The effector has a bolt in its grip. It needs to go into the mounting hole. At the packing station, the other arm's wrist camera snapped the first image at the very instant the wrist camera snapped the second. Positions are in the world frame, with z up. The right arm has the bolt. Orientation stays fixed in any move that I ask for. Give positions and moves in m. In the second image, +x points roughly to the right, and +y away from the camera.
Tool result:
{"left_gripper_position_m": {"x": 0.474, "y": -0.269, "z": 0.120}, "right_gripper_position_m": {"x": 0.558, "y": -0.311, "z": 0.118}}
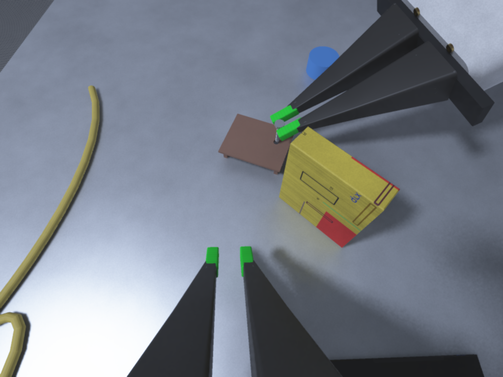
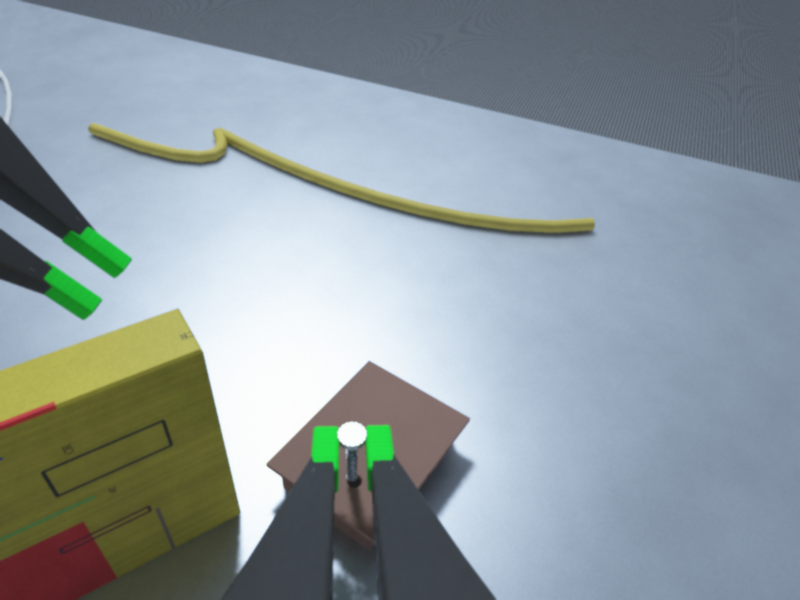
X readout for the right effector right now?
0.558
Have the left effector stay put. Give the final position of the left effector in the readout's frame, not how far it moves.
{"x": 0.474, "y": -0.269, "z": 0.120}
